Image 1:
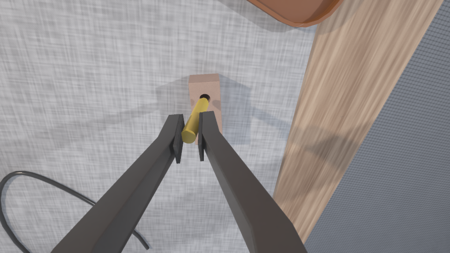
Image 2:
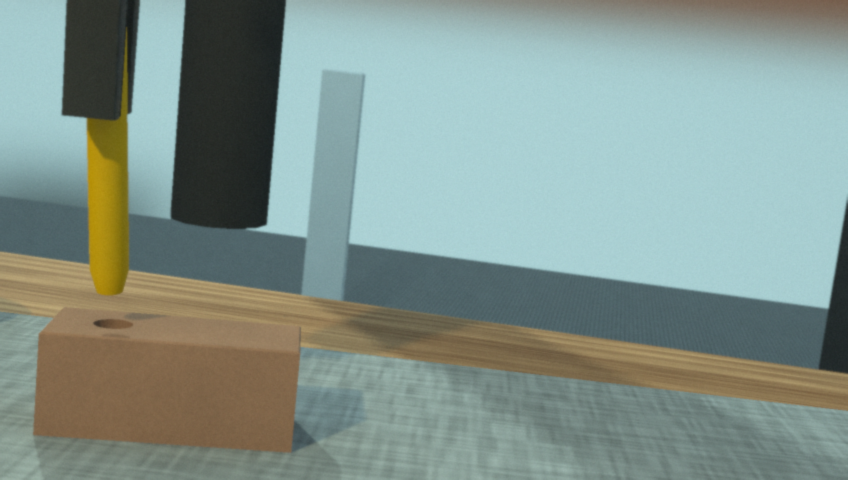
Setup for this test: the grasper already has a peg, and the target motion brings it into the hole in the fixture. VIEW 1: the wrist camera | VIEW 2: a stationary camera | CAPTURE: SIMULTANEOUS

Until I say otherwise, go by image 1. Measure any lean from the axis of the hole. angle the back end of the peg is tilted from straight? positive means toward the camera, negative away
+2°

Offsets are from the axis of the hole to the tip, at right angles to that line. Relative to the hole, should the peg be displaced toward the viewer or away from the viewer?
Away from the viewer

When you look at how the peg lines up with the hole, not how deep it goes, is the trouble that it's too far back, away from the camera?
No

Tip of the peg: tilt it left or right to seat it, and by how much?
Left by 8°
